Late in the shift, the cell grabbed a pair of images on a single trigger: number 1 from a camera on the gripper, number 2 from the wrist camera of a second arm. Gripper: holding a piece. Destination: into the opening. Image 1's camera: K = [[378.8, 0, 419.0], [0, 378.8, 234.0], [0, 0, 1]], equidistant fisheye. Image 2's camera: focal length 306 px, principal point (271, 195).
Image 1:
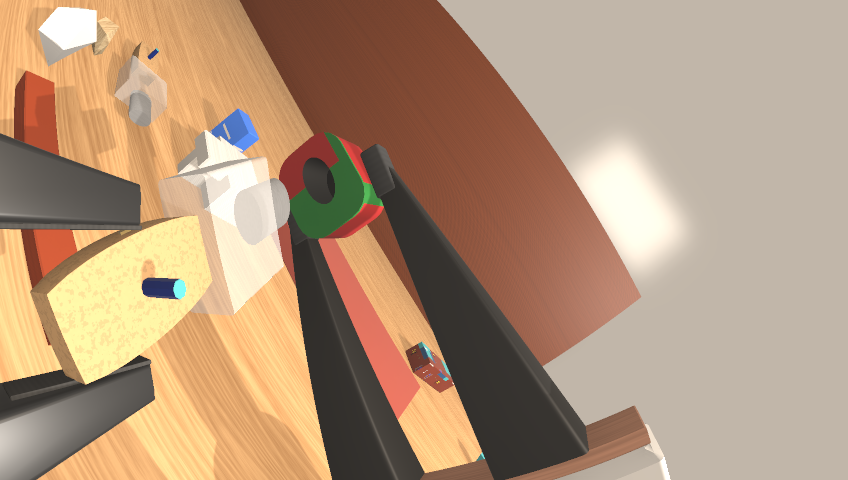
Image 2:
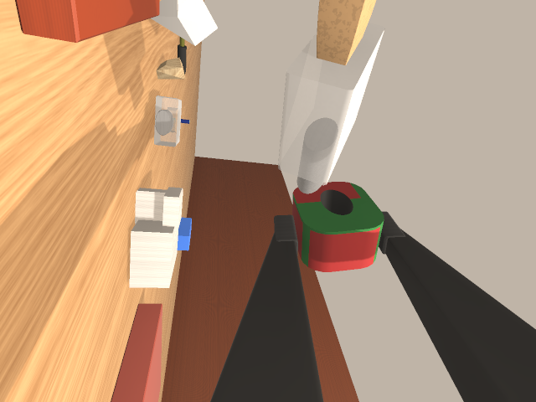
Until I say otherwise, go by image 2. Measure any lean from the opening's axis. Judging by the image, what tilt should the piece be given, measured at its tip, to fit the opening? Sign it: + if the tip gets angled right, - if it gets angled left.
7.3°
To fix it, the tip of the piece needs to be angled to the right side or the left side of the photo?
It needs to be angled to the right side.
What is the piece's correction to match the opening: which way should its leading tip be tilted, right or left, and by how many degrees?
Right, 7.3 degrees
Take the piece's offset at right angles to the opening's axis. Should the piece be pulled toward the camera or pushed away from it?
pushed
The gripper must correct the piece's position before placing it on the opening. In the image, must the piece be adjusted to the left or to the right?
To the right
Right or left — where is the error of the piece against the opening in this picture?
Left
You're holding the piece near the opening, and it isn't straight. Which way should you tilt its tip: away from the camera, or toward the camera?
toward
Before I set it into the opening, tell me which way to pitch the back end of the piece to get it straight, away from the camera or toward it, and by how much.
Away from the camera by 20.3°
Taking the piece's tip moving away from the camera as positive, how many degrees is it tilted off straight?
20.3°
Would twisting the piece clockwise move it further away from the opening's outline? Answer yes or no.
Yes
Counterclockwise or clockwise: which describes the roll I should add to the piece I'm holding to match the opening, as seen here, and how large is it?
Counterclockwise, 31.8°.
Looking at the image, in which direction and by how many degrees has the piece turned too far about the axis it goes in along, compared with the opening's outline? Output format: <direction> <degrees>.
clockwise 31.8
